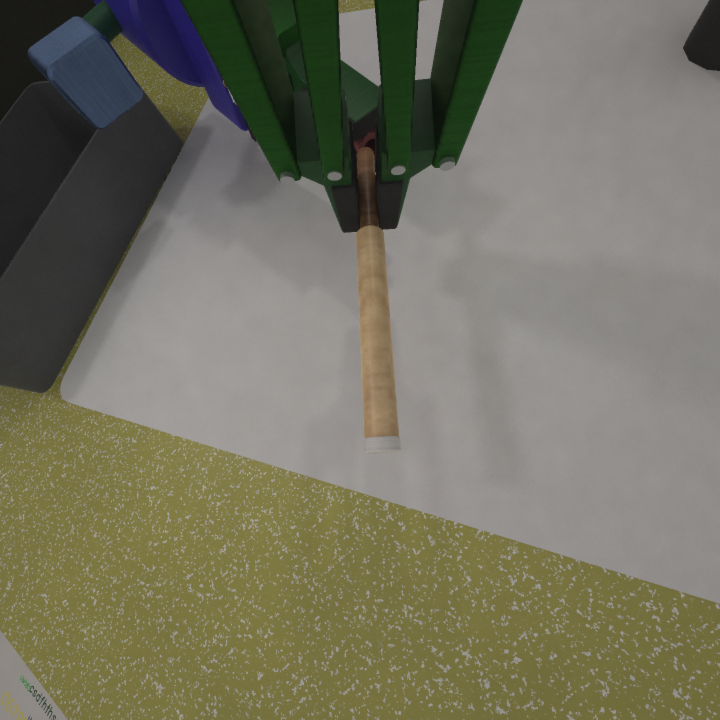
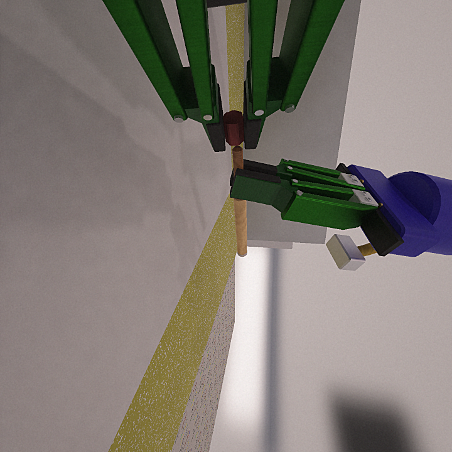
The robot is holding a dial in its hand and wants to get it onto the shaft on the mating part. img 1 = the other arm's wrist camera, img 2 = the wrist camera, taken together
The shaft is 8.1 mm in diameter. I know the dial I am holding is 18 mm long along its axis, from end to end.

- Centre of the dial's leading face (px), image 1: [372, 147]
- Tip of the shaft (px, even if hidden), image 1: [365, 152]
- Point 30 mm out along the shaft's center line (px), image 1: [362, 107]
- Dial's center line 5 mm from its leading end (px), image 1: [368, 140]
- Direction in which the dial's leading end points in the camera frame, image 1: [0.33, 0.87, -0.36]
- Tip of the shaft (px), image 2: [237, 146]
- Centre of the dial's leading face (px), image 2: [235, 139]
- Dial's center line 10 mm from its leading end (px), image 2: [234, 127]
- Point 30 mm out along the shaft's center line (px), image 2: [235, 101]
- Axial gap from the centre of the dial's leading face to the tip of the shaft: 4.2 mm
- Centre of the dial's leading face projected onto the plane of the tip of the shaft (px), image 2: [235, 144]
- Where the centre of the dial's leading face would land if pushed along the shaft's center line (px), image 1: [372, 153]

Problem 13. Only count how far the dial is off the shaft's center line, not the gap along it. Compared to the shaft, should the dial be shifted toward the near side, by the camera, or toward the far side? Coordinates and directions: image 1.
Toward the near side, 1.3 mm.

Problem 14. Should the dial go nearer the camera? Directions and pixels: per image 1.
Yes

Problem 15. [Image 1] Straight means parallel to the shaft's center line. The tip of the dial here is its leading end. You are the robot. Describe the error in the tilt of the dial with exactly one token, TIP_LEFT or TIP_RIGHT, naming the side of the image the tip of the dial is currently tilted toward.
TIP_RIGHT

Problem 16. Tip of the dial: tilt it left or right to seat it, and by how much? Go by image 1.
Left by 17°

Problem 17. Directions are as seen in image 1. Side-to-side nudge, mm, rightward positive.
-3.6 mm

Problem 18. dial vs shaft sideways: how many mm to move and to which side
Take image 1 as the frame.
3.6 mm, left

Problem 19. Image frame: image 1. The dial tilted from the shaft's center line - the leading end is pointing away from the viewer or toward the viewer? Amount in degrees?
2 degrees toward

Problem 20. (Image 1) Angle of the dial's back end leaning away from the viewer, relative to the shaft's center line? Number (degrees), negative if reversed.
2

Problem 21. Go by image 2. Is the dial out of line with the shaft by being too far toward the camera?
No

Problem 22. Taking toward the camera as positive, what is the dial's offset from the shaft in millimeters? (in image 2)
-3.6 mm
